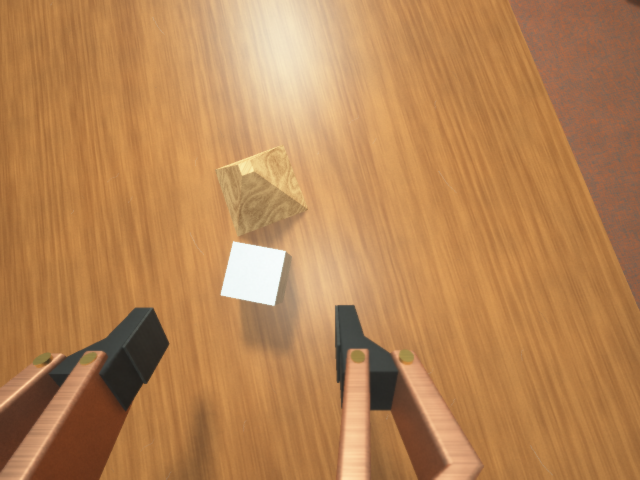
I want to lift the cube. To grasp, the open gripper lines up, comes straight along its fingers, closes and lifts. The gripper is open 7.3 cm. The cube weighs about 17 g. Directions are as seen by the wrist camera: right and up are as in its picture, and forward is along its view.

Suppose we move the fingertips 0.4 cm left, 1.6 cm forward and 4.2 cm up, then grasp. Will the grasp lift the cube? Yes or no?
No
